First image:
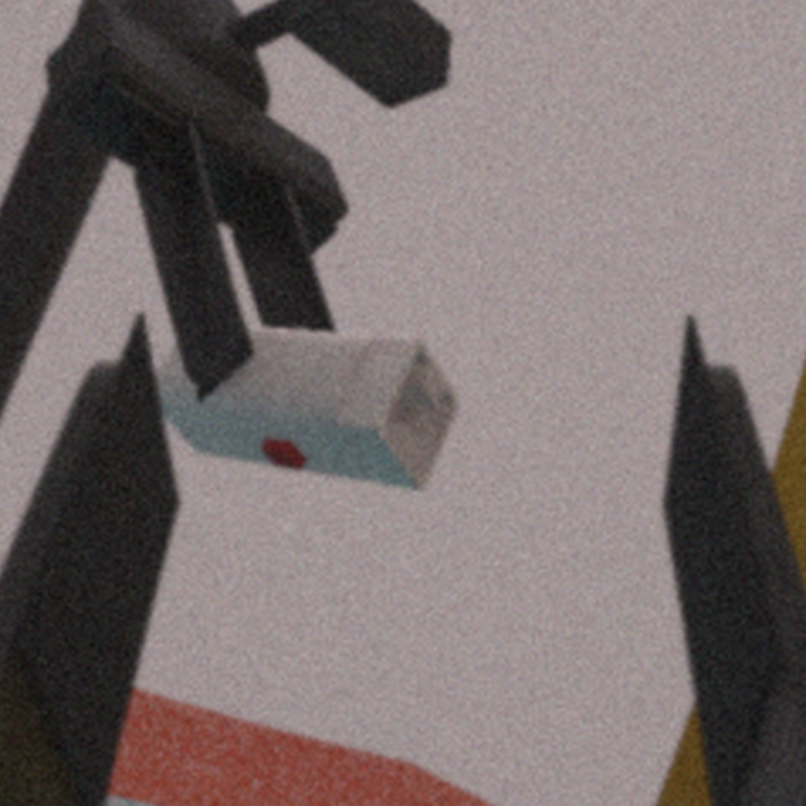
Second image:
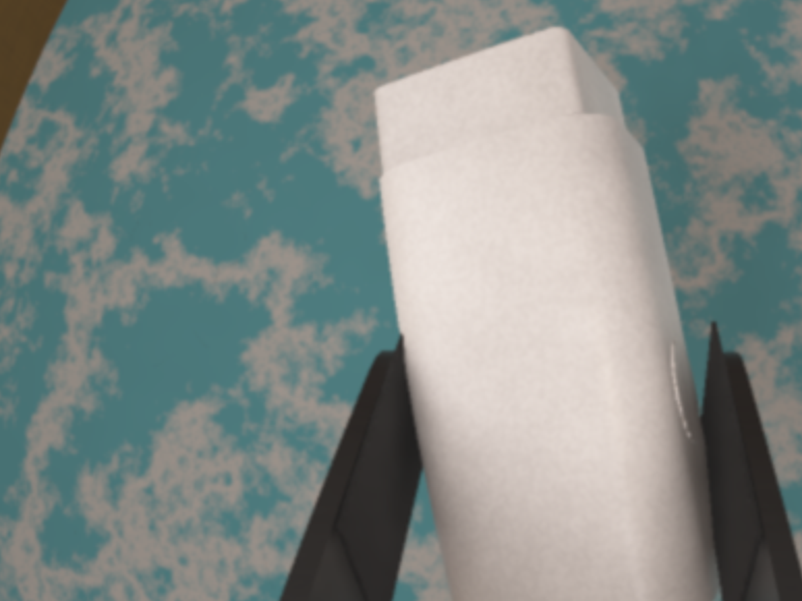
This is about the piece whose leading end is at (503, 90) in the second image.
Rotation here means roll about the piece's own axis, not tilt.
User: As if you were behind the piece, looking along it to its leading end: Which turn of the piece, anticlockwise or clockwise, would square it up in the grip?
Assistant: Clockwise
